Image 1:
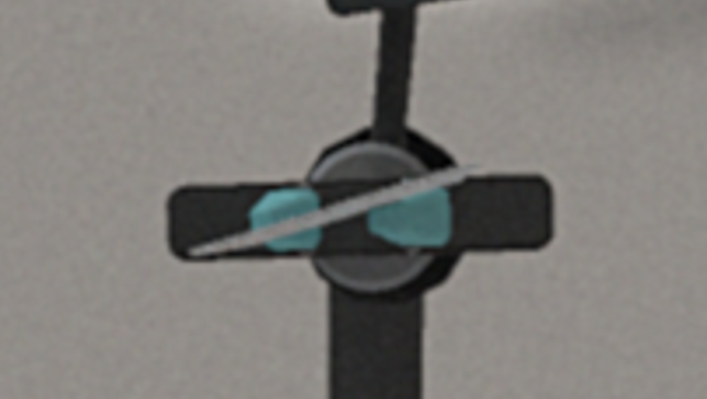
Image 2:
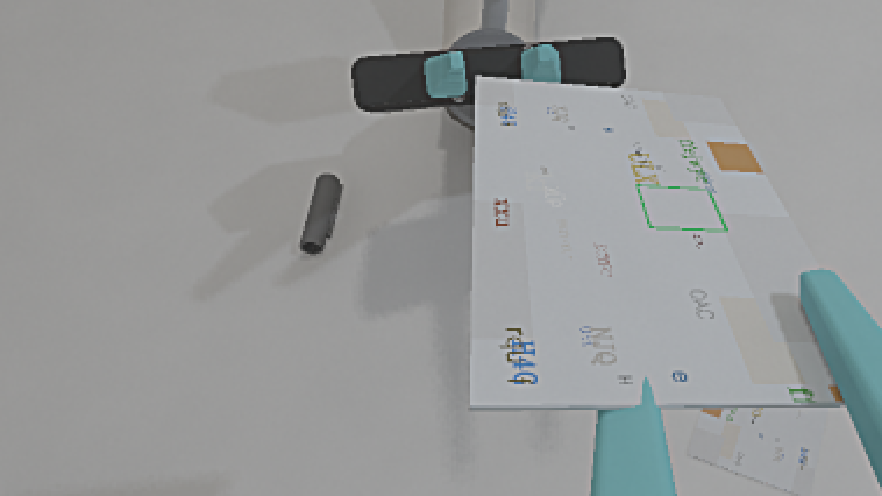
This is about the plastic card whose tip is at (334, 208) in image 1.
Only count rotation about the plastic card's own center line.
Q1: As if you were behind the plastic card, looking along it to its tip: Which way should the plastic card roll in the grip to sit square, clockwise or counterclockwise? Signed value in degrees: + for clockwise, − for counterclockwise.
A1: -15
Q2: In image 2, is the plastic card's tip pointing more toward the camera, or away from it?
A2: Away
